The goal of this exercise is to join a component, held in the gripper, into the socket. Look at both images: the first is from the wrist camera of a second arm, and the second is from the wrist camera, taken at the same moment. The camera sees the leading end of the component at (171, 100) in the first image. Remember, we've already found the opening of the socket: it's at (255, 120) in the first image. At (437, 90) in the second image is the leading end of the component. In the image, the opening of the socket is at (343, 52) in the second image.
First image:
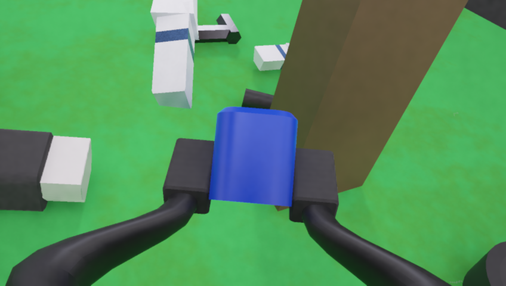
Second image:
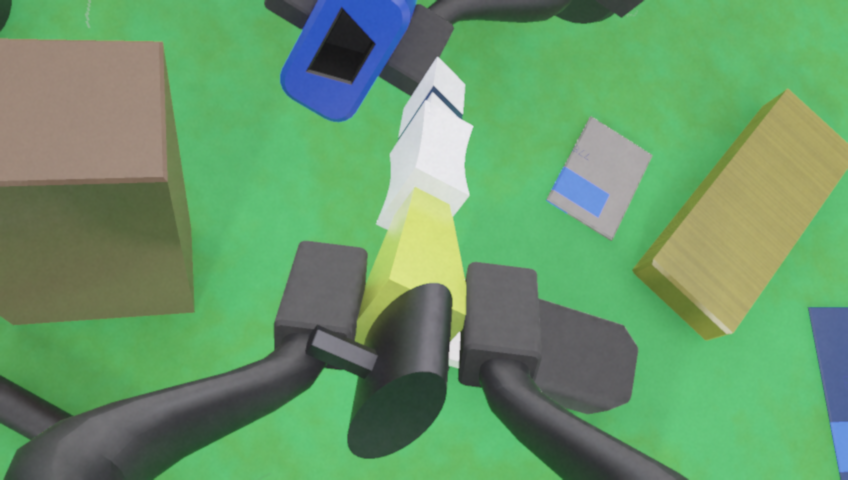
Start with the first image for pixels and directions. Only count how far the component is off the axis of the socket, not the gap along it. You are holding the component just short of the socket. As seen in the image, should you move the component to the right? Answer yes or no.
Yes
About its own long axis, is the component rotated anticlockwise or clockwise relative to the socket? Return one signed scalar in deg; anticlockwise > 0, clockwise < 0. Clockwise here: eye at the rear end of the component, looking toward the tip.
1
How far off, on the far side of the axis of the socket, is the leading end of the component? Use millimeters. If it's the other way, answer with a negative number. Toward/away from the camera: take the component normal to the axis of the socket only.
-2.4
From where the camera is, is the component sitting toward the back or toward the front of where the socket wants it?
front
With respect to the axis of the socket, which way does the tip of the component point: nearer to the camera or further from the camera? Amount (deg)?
Nearer, 7°
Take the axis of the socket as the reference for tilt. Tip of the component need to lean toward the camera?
No
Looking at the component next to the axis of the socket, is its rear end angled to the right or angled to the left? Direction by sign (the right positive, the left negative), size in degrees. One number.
-4
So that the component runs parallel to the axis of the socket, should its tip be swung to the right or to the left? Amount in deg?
Left, 4°
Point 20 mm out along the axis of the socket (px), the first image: (262, 41)
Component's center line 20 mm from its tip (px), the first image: (176, 22)
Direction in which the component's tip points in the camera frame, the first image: [-0.01, 0.97, -0.24]
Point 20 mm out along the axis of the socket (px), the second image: (324, 87)
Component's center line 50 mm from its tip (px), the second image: (416, 248)
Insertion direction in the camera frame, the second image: [0.08, -0.53, 0.85]
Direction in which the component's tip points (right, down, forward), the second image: [0.08, -0.63, 0.77]
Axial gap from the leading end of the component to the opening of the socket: 2.3 mm
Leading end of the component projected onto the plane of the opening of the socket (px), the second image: (437, 86)
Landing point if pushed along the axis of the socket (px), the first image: (170, 109)
